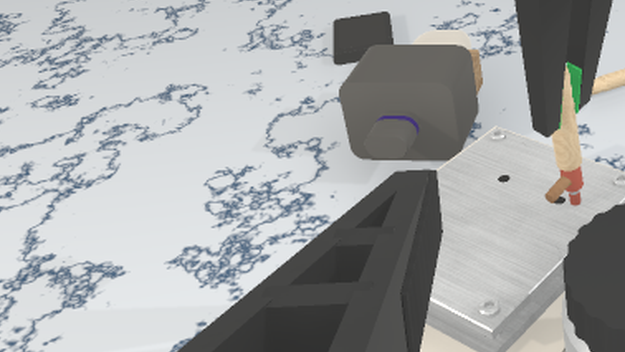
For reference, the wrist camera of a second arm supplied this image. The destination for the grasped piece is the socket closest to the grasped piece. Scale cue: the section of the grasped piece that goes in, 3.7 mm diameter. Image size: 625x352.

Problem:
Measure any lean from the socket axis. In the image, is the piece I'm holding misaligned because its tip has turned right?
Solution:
Yes
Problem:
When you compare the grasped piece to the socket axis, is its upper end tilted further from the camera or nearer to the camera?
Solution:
Nearer
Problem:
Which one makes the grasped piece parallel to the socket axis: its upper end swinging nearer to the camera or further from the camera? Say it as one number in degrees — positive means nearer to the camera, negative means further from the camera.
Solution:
-10.5
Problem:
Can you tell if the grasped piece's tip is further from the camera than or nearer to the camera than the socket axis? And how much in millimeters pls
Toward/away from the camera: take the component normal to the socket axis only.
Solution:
Nearer, 3.1 mm
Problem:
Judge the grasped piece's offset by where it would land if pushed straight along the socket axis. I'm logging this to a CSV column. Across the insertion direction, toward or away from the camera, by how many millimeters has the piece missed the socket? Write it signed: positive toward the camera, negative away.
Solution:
3.1
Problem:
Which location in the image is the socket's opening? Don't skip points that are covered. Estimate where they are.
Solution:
(559, 200)
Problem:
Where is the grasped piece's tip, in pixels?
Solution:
(575, 201)
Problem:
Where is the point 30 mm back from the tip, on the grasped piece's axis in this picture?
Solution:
(565, 136)
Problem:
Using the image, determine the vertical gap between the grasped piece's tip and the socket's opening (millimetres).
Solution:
1.2 mm
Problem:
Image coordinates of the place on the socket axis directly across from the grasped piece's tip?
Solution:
(559, 197)
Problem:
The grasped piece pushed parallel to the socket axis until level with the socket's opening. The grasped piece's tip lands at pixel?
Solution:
(576, 204)
